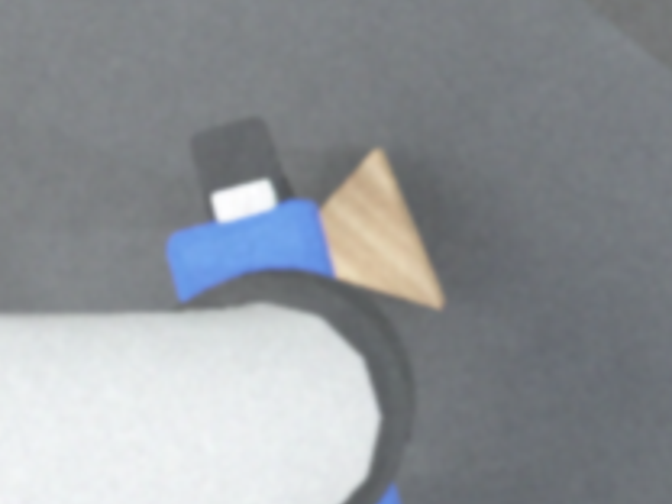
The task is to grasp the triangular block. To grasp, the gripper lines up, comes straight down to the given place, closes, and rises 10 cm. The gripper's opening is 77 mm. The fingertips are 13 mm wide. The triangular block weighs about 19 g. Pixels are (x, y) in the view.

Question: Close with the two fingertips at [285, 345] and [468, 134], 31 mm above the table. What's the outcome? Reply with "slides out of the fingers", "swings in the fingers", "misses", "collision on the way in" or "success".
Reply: success
